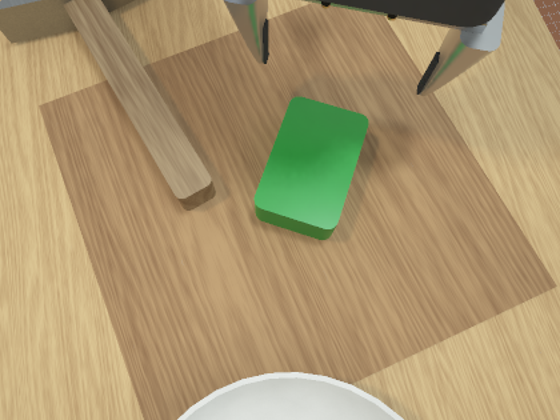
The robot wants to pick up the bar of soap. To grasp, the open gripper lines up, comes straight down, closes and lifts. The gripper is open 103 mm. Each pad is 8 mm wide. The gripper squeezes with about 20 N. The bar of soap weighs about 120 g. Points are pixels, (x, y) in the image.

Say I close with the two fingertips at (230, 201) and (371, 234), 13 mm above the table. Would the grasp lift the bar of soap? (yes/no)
yes
